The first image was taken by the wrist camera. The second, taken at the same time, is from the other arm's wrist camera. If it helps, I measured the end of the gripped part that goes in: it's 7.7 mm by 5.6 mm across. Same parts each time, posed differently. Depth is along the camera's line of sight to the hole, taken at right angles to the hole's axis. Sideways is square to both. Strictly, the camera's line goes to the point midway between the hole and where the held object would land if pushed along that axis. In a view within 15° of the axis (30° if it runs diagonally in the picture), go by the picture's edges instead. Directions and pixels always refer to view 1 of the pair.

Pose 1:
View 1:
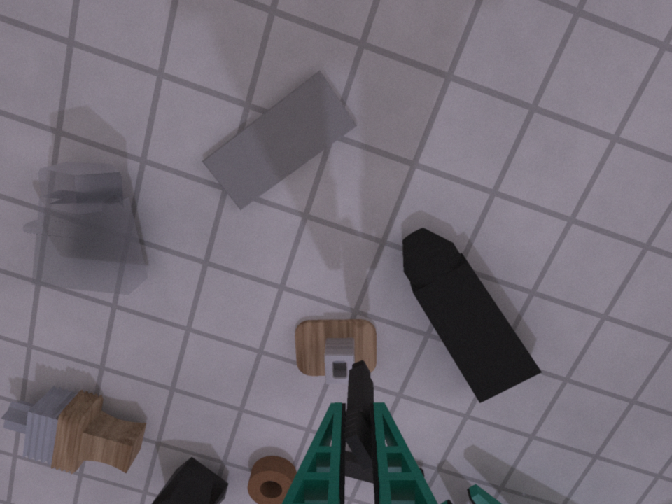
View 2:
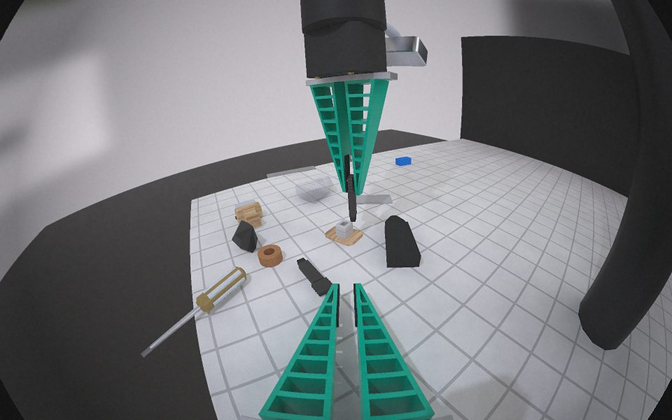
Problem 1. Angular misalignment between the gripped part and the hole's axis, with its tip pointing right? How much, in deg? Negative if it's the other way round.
2
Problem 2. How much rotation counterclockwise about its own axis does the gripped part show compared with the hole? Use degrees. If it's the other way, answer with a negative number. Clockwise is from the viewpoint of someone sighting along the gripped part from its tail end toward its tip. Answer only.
25
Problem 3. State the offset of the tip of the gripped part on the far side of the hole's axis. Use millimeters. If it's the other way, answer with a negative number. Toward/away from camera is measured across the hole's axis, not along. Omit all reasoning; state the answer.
-4.0
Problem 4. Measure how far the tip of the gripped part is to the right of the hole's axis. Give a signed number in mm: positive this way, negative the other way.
9.2
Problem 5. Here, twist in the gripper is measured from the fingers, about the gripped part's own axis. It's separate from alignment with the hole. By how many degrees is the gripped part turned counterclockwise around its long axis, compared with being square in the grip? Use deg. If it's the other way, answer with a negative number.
25
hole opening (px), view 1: (339, 369)
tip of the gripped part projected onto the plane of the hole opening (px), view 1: (361, 362)

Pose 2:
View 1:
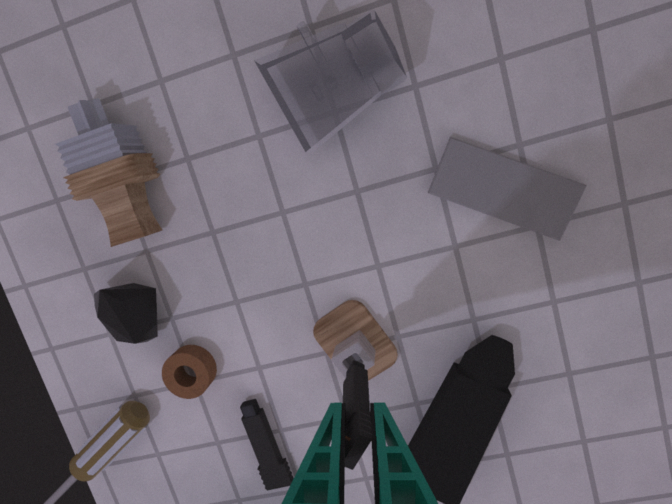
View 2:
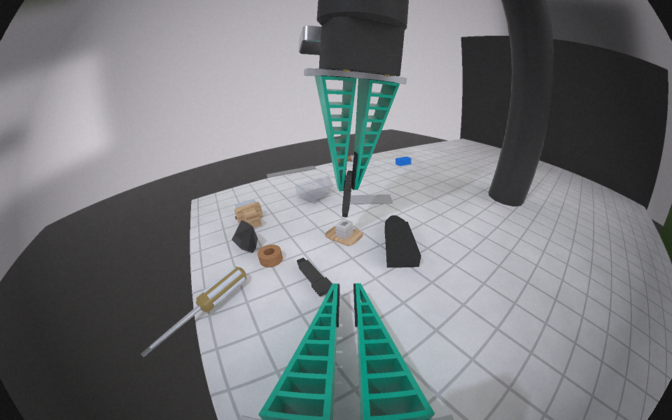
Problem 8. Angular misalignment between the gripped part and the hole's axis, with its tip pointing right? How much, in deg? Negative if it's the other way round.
-6
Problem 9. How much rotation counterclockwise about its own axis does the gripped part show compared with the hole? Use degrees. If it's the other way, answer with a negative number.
27
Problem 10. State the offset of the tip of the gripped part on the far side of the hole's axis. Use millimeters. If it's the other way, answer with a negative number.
-1.6
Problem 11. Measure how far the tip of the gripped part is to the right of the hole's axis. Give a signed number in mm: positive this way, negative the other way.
1.6
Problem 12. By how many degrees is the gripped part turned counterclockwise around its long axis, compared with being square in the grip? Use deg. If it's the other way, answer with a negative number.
-27
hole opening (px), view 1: (352, 362)
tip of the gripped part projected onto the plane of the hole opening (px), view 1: (356, 359)

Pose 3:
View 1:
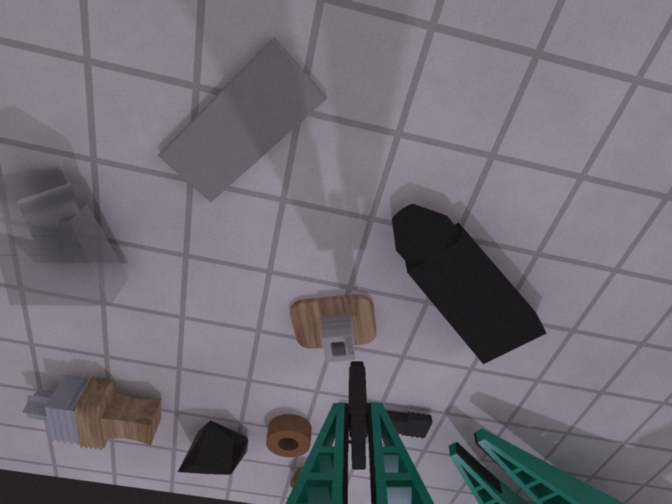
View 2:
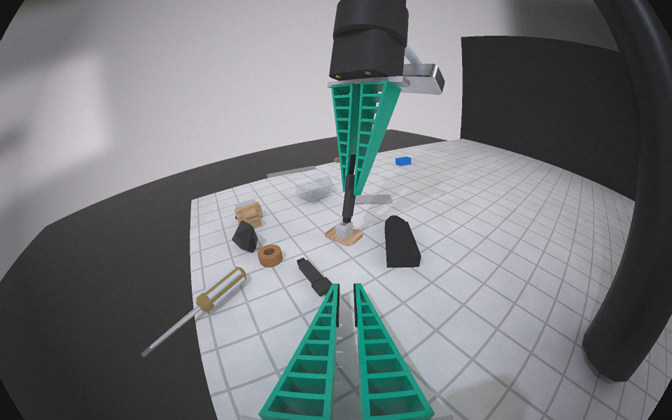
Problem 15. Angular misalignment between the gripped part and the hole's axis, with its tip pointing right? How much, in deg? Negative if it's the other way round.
1
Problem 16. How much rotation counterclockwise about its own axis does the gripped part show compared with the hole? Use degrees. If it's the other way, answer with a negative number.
-5
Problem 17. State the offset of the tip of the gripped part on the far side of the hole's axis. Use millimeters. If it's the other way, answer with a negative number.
4.5
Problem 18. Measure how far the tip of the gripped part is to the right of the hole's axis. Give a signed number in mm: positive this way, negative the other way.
7.9
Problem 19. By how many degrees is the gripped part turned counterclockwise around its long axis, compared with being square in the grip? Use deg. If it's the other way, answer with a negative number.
0
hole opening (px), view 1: (338, 349)
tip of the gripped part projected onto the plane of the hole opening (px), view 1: (356, 357)

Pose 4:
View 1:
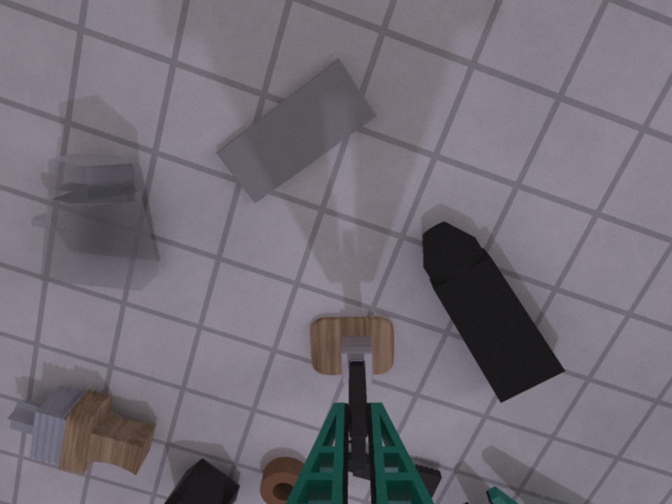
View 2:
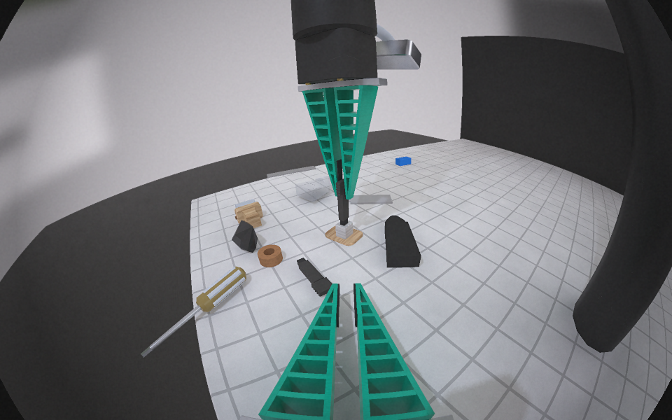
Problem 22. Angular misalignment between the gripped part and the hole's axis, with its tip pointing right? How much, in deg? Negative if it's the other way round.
0
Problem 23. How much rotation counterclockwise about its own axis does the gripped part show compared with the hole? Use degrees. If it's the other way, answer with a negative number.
0
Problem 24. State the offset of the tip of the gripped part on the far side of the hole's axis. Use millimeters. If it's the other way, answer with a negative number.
0.0
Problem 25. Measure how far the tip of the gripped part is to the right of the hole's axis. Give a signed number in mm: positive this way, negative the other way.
0.0
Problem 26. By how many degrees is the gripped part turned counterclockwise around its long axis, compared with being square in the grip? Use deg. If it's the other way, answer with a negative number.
0
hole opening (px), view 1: (357, 368)
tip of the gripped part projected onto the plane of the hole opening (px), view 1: (357, 368)

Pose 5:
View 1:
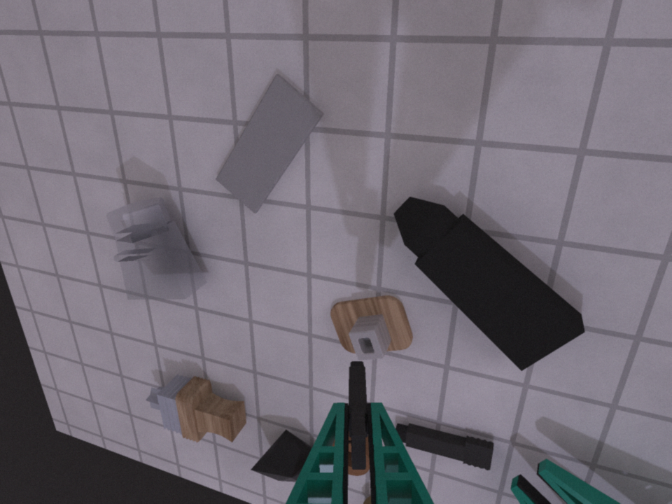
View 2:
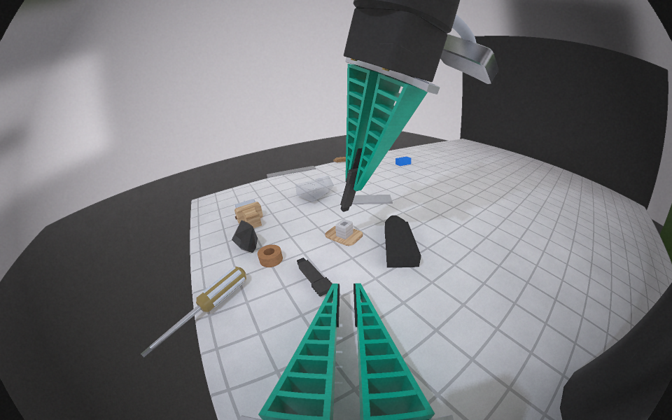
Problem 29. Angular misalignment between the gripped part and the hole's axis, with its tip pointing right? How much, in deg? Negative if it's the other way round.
-15
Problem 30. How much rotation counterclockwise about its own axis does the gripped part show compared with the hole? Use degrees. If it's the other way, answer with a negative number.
-17
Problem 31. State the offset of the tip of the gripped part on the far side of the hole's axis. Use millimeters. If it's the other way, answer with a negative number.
-0.8
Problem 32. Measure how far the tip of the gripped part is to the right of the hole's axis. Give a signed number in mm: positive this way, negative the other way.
1.1
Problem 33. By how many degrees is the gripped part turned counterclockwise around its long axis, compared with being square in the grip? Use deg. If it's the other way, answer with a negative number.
0
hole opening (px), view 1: (365, 346)
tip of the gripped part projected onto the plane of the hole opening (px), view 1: (368, 346)

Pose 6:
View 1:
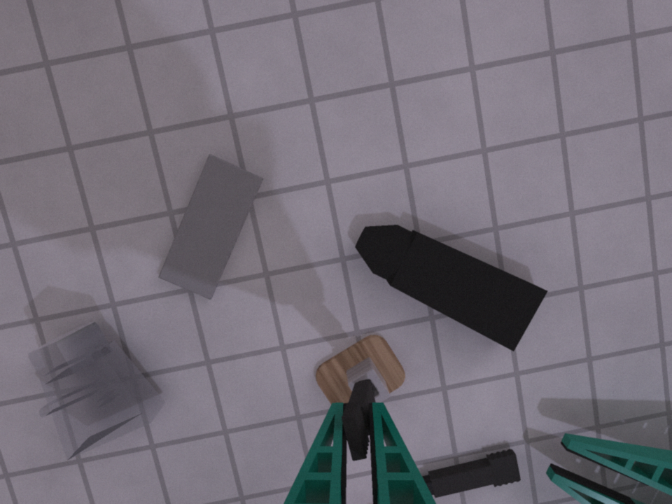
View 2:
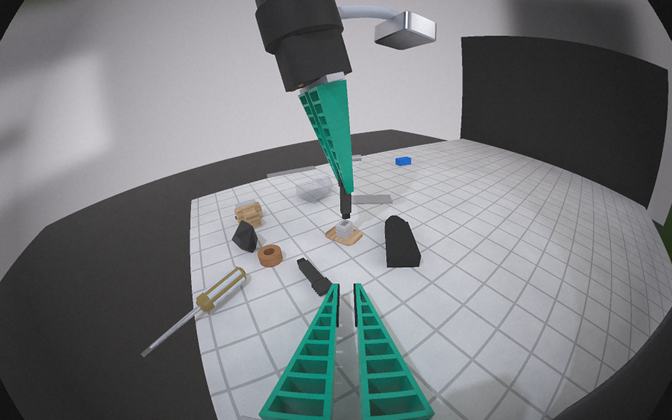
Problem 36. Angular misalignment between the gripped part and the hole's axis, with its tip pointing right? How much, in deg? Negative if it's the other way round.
9
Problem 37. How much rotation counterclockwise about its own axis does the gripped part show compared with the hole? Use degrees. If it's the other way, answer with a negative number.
-17
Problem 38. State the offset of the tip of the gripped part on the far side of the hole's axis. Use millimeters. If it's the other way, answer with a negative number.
-3.3
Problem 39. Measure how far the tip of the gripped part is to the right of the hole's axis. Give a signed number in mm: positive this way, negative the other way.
-1.0
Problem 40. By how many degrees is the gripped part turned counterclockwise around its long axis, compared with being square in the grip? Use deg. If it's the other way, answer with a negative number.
13
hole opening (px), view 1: (369, 390)
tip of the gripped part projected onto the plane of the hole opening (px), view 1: (365, 383)
